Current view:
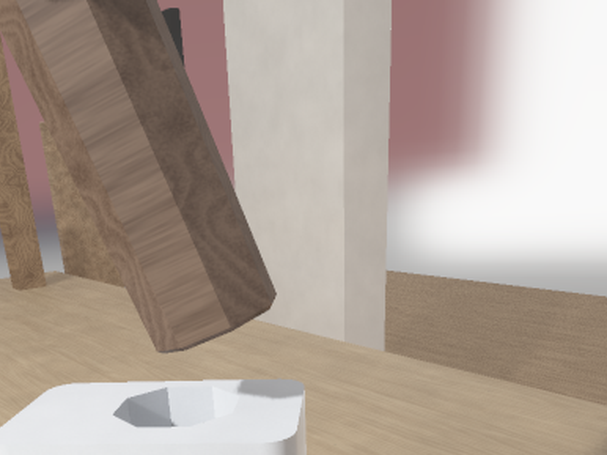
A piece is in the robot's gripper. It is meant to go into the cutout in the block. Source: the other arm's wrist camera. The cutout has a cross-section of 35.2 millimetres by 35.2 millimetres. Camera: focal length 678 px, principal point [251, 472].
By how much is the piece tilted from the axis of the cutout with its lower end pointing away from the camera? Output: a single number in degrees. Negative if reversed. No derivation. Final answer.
-4.9

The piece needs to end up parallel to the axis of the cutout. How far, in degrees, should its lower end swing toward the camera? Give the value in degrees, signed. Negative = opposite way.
-4.9

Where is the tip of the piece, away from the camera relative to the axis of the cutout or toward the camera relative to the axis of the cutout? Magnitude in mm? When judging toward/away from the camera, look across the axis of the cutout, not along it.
Toward, 5 mm

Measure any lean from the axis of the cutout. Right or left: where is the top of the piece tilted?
left

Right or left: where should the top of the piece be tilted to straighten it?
right
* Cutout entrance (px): [177, 405]
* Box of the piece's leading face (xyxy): [165, 301, 273, 353]
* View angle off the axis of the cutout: 71.3°
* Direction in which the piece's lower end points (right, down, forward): [0.40, 0.85, 0.34]
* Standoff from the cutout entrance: 23 mm
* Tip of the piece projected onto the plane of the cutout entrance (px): [225, 406]
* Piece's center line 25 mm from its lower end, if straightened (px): [211, 230]
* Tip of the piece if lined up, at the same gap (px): [168, 326]
